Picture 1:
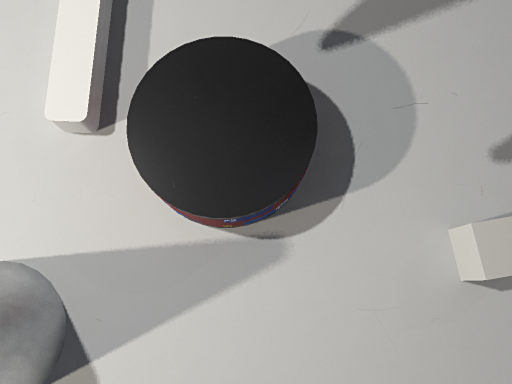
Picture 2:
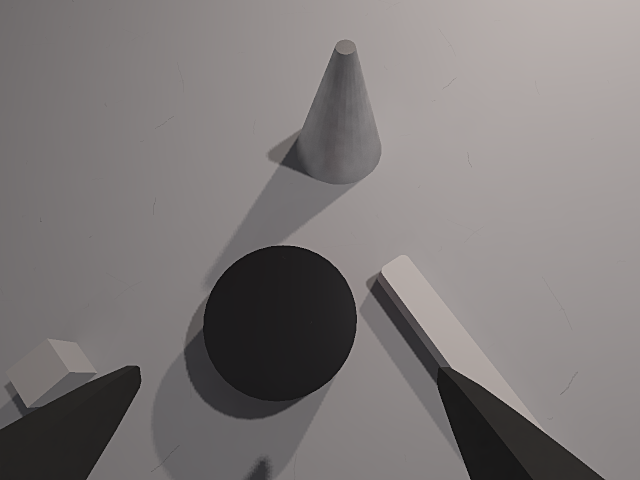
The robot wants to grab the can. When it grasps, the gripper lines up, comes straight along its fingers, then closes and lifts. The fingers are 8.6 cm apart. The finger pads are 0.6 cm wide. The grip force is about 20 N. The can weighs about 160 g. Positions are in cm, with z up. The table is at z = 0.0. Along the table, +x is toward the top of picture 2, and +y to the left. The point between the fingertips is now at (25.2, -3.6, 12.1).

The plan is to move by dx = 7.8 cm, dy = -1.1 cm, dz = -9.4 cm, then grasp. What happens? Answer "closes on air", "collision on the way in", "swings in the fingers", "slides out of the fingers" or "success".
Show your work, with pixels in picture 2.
Open fingertips: (256, 242) and (394, 242)
Their height above the table: 2.7 cm
Way in: a finger hits the can at (252, 251).
Answer: collision on the way in
